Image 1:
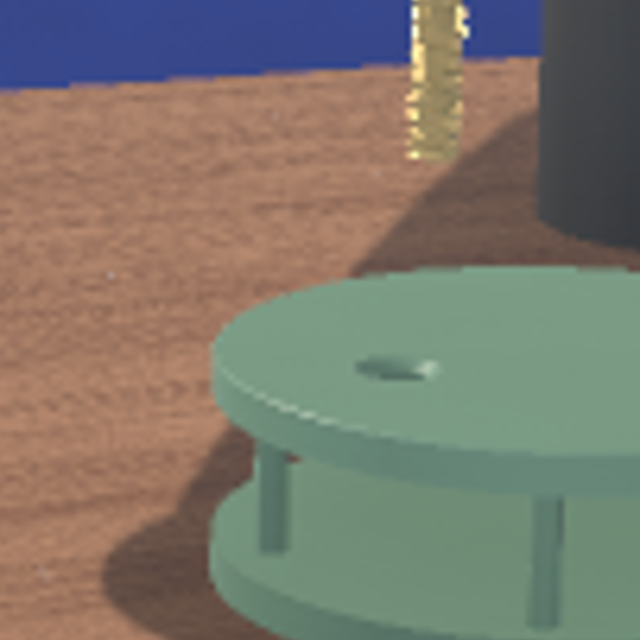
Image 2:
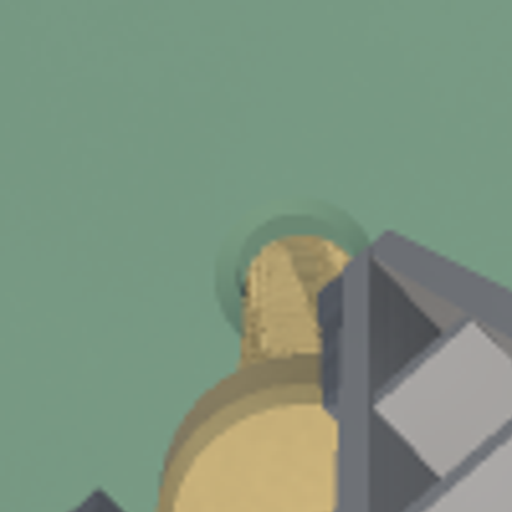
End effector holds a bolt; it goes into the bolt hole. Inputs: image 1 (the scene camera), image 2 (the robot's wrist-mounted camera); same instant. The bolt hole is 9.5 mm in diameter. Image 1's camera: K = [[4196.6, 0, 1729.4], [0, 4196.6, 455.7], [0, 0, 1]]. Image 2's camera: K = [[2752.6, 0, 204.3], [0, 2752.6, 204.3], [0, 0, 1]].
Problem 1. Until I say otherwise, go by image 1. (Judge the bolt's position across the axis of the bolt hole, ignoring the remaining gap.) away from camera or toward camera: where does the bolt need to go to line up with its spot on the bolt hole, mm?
away from camera, 5.7 mm

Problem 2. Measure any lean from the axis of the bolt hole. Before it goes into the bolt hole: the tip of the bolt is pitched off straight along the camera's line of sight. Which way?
Toward the lens

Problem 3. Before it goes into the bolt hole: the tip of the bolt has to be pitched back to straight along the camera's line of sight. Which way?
Away from the lens
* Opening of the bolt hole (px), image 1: [397, 368]
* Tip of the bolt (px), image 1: [434, 155]
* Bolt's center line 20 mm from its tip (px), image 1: [437, 26]
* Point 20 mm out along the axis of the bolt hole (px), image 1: [400, 244]
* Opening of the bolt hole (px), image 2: [296, 277]
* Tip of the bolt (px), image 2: [303, 290]
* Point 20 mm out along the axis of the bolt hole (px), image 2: [303, 338]
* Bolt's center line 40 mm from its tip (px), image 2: [307, 480]
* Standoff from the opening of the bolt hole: 35.7 mm
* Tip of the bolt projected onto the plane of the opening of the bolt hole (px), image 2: [291, 187]
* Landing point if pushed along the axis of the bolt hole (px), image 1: [428, 379]
